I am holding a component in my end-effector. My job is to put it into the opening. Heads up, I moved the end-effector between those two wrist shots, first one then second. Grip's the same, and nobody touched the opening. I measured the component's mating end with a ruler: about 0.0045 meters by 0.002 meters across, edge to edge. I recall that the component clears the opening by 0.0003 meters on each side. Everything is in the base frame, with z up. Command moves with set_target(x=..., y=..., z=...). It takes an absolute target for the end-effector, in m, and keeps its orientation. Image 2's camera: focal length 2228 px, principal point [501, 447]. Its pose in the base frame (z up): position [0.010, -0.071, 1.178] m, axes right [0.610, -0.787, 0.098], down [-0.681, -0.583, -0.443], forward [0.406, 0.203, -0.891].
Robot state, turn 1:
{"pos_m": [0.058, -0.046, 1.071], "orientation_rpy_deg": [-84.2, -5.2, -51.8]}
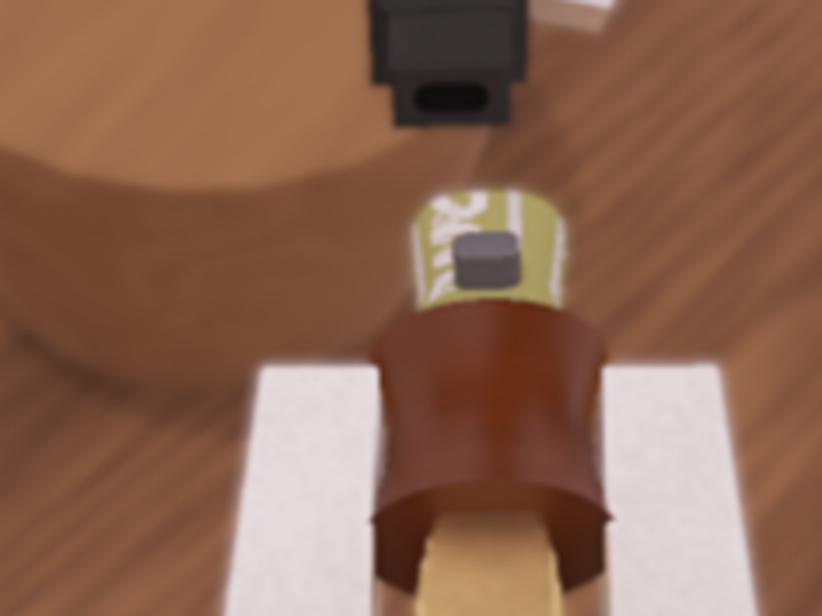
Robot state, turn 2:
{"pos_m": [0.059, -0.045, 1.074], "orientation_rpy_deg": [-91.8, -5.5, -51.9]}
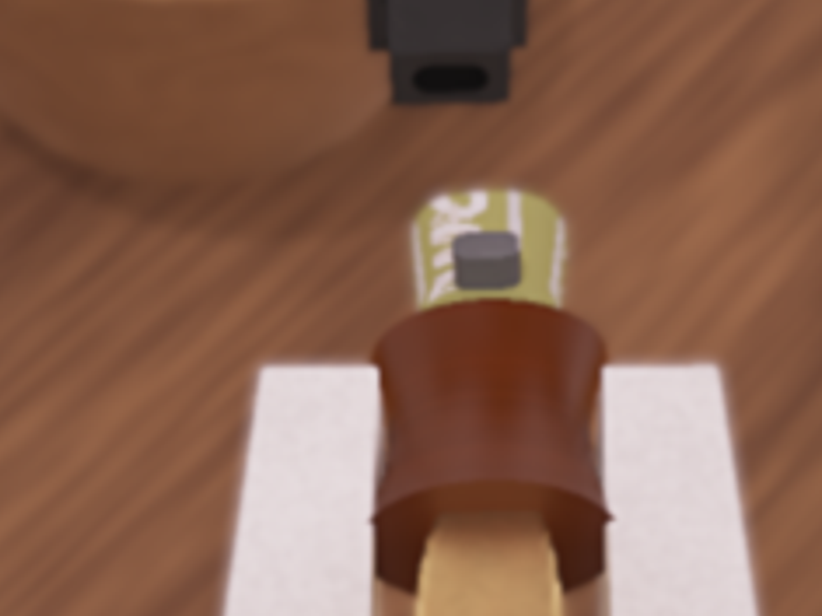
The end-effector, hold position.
set_target(x=0.059, y=-0.045, z=1.074)

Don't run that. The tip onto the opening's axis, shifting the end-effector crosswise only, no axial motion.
set_target(x=0.058, y=-0.044, z=1.073)
